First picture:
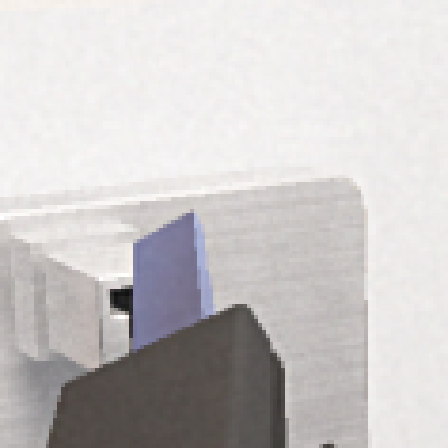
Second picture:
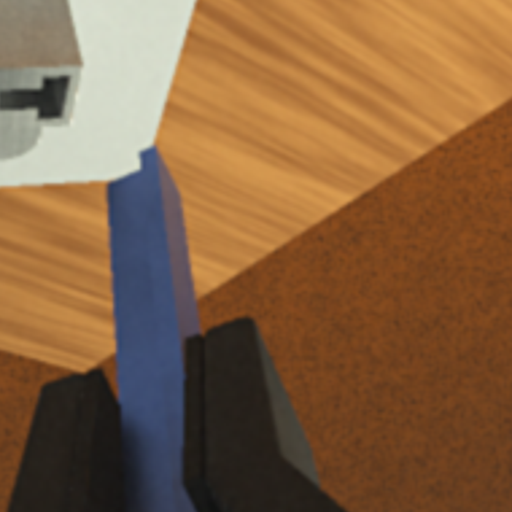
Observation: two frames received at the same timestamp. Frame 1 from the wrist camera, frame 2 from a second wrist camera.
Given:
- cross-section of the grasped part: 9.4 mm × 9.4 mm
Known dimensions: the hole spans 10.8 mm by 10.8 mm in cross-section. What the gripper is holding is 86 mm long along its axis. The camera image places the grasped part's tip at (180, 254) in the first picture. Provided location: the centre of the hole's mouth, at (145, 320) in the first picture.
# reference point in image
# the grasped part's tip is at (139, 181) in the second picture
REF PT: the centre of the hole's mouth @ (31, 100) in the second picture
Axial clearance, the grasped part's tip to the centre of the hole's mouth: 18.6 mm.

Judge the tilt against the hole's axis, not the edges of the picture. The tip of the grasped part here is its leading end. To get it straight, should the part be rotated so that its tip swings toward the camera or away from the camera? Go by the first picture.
Toward the camera

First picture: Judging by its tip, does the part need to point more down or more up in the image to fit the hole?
down

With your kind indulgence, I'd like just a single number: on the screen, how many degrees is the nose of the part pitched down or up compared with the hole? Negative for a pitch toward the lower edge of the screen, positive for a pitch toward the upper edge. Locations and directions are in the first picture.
+22.0°

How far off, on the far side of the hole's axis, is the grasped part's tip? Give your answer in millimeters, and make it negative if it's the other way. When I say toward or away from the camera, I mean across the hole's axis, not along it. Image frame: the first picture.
-8.7

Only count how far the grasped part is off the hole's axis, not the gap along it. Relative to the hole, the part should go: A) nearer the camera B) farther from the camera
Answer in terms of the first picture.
B

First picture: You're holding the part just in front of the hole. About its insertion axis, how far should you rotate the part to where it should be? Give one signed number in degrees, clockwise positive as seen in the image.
+31.0°

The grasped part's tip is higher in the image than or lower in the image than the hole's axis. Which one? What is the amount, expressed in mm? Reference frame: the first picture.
10.4 mm higher

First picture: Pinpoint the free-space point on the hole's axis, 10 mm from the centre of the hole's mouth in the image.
(175, 334)

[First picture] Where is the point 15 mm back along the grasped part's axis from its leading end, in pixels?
(183, 301)

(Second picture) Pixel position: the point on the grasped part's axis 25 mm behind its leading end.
(148, 271)

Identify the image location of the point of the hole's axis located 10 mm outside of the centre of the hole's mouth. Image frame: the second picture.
(42, 151)

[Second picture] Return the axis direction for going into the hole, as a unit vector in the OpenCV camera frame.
[-0.20, -0.86, 0.46]

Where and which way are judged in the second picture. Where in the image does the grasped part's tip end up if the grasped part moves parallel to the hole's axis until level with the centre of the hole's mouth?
(116, 85)

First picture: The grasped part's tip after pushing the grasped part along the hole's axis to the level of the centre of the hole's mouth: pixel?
(123, 234)

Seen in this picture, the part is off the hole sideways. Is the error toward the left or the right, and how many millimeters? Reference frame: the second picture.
Toward the right, 13.5 mm

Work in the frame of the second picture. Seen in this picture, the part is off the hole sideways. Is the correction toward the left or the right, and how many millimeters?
Toward the left, 13.5 mm
